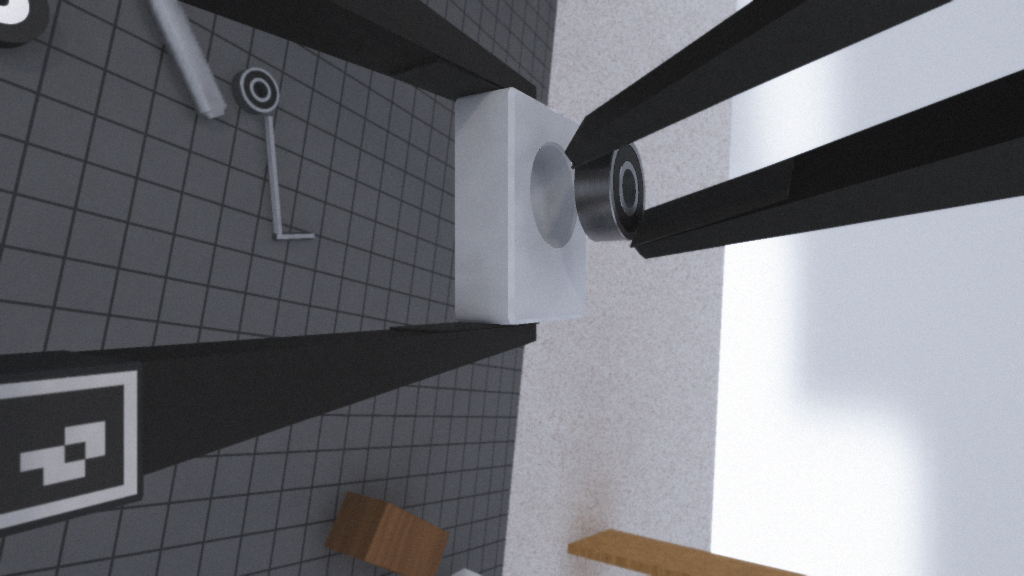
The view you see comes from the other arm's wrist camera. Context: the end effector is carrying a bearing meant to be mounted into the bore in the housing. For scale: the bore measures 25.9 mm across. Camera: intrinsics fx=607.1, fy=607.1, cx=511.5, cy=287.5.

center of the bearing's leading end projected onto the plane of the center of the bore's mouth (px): [556, 195]
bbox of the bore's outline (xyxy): [532, 144, 576, 245]
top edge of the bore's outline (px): [552, 144]
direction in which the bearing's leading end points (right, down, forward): [-0.86, 0.00, 0.51]
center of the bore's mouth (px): [555, 195]

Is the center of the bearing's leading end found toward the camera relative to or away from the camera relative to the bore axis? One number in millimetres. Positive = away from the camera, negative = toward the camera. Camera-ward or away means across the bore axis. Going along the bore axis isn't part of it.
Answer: 0.1
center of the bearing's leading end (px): [595, 191]

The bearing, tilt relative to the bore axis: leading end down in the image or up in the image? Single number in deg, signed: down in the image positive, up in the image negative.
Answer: 0
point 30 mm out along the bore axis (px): [670, 185]
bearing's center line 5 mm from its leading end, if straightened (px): [614, 190]
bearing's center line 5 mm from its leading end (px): [614, 190]
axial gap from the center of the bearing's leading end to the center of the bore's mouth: 11.0 mm
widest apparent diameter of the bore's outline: 100 px
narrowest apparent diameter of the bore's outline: 44 px
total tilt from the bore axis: 0°
